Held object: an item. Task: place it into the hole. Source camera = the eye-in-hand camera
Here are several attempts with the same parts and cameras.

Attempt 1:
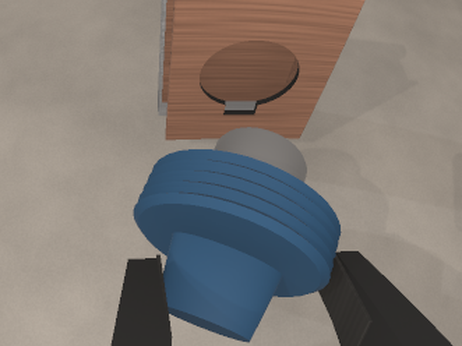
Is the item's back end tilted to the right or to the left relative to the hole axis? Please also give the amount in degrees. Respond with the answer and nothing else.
left, 23°

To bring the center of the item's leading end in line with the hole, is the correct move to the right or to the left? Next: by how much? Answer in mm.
right, 2 mm

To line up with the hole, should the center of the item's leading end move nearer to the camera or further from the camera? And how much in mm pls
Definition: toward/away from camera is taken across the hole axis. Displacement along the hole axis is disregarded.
nearer, 6 mm

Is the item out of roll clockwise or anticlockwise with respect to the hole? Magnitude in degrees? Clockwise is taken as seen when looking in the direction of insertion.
clockwise, 3°

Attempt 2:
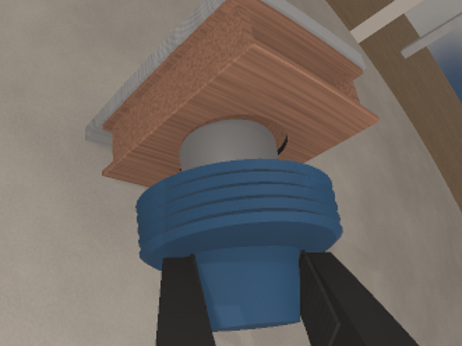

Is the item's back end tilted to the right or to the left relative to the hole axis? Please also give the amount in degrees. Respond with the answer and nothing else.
right, 2°

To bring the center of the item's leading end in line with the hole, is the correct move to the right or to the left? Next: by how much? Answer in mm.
right, 2 mm

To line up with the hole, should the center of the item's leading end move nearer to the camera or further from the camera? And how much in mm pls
further, 2 mm

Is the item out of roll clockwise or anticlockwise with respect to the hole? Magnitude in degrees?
anticlockwise, 30°

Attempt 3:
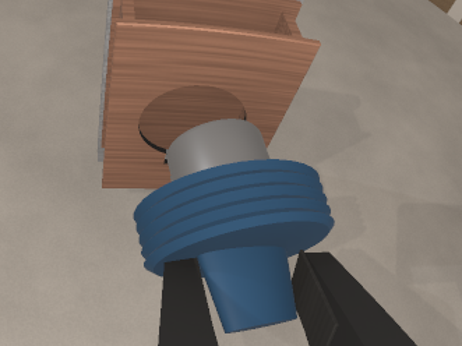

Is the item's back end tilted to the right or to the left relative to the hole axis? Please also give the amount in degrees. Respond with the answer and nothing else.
right, 6°

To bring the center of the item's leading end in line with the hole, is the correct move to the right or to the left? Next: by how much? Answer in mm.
left, 5 mm

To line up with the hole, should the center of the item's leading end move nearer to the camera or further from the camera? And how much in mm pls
nearer, 1 mm

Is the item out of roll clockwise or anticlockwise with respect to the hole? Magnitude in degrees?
clockwise, 21°

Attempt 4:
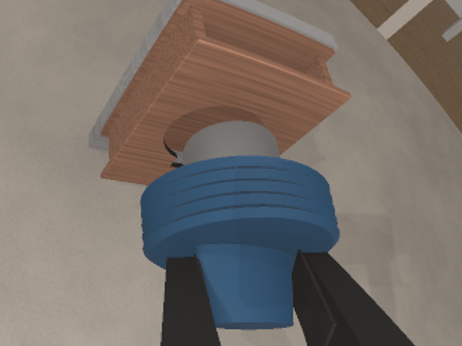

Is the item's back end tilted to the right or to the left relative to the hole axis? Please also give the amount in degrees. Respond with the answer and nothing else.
0°

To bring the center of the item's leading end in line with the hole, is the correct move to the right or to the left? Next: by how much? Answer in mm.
left, 4 mm

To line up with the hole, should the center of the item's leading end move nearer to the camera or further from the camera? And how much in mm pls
further, 5 mm

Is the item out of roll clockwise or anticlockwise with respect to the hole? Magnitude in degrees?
0°

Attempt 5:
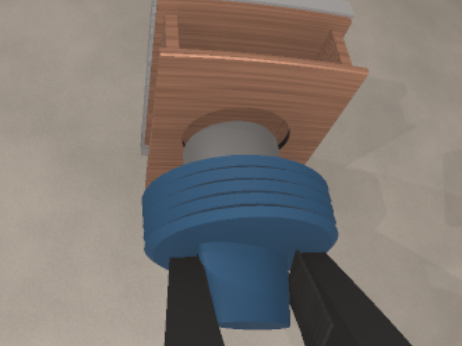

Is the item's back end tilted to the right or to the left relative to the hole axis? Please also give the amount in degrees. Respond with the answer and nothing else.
right, 3°

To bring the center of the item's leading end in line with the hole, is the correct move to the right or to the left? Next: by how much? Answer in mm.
right, 2 mm

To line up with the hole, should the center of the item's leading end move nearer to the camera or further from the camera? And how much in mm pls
nearer, 1 mm

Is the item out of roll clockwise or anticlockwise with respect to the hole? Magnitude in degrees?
clockwise, 27°
